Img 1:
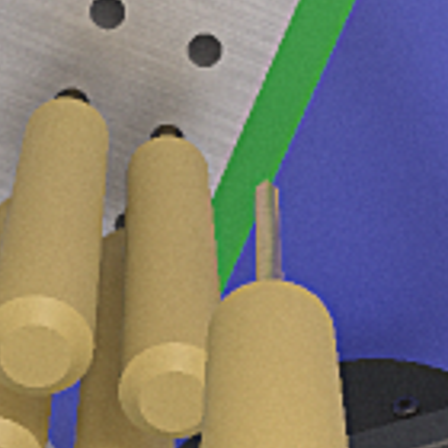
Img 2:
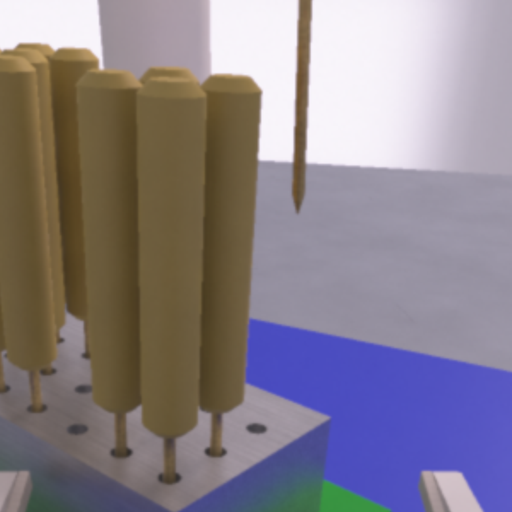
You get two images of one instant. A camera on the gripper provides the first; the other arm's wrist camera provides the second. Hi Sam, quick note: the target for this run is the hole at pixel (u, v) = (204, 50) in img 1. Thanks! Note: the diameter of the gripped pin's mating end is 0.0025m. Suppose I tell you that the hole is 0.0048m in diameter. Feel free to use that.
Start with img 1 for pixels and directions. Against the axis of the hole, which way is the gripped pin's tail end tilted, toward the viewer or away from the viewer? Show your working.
If it were straight, the gripped pin would be seen about 22° from end-on
It's seen about 20° from end-on
Its tail end leans 22 - 20 = 2° toward the viewer, so its leading end points away from the viewer
Answer: Toward

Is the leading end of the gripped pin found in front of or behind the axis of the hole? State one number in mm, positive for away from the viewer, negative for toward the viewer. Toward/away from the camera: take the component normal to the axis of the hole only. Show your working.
Img 1: leading end at (266, 181), hole at (204, 50)
Img 2: leading end at (297, 214), hole at (256, 428)
Let g be the gap along the axis, d the offset away from img 1's camera, and s the offset to the right in img 1
s ≈ 5.0 mm
In img 1 it looks 14.5 mm out along the axis: 0.29 g + 0.96 d - 0.04 s = 14.5
In img 2 it looks 41.1 mm out along the axis: 0.87 g - 0.48 d - 0.05 s = 41.1
Solving: g = 48.0 mm, d = 0.8 mm
Answer: 0.8

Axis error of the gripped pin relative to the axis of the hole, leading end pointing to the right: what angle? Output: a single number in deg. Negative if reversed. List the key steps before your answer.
Leading end at (266, 181)
50 mm back along its center line: (272, 406)
If it were straight, that would be at (311, 422)
The difference has a component of 35.5 px to the left
At about 12.97 px/mm, that's 35.5 / 12.97 = 2.7 mm
Its tail end leans asin(2.7 / 50) = 3° that way, so its leading end points to the right
Answer: 3
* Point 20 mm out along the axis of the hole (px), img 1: (209, 98)
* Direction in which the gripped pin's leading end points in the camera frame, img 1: [-0.03, -0.41, 0.91]
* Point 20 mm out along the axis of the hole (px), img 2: (262, 345)
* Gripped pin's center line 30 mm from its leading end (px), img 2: (304, 35)
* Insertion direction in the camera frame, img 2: [-0.04, 0.86, 0.50]
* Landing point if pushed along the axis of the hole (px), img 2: (278, 432)
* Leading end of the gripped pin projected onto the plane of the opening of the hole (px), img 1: (242, 50)
